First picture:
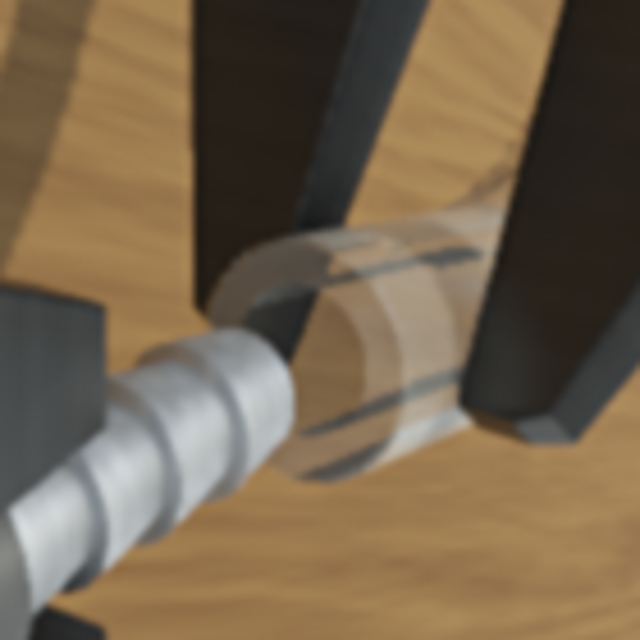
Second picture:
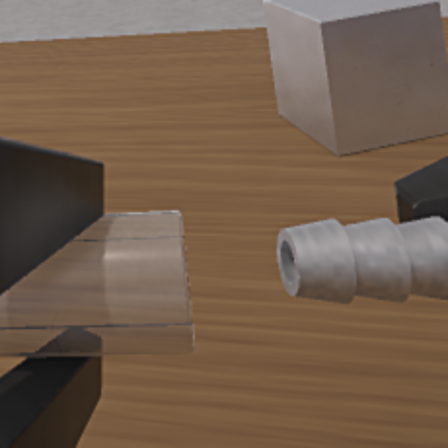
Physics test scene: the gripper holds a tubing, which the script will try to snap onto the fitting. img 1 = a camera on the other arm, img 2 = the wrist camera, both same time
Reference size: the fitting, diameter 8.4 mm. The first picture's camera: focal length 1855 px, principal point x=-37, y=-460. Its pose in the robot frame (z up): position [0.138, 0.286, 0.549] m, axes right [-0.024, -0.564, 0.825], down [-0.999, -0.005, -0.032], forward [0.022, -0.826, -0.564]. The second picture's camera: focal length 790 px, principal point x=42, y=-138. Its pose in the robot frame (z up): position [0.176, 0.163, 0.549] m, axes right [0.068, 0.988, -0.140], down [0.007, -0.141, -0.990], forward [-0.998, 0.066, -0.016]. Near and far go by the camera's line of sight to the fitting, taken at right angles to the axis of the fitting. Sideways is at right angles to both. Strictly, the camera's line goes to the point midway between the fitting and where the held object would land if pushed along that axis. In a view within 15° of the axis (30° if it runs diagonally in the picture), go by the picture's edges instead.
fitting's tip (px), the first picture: x=245, y=387
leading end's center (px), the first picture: x=300, y=359
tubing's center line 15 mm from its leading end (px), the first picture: x=395, y=330
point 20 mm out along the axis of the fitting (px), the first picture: x=420, y=285
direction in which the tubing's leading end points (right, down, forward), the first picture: [-0.58, -0.21, -0.79]
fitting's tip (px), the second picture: x=287, y=261
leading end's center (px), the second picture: x=188, y=279
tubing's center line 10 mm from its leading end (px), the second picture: x=98, y=282
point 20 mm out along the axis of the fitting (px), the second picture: x=105, y=266
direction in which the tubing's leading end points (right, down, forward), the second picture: [0.98, -0.11, -0.15]
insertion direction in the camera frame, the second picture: [1.00, 0.01, 0.07]
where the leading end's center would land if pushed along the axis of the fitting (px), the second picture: x=278, y=277
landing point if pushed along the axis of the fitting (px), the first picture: x=203, y=416
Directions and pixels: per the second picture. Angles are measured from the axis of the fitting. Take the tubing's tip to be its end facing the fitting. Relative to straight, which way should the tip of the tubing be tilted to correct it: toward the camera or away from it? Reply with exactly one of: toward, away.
away
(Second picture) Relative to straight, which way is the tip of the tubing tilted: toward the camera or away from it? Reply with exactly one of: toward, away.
toward
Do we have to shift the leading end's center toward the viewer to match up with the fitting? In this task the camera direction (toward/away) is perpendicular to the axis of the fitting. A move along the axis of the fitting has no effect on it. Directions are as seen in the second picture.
yes
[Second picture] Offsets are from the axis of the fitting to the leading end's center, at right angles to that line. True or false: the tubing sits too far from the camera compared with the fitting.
True
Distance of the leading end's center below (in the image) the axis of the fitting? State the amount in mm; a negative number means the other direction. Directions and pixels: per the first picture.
0.2
